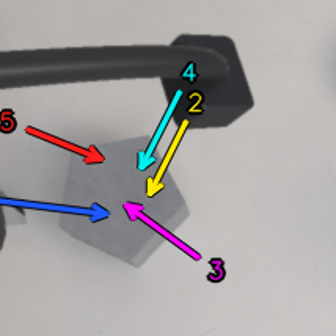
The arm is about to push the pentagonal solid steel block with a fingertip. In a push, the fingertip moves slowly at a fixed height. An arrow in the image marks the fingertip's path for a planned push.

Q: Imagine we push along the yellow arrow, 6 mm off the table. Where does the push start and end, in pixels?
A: From (185, 122) to (149, 193)

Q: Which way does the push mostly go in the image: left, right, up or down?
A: down

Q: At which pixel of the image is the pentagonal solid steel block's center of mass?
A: (123, 201)

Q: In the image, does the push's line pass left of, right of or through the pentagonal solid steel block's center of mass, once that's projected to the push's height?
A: Right of it

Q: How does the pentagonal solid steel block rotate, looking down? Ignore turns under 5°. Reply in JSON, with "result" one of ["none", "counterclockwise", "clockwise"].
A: {"result": "clockwise"}
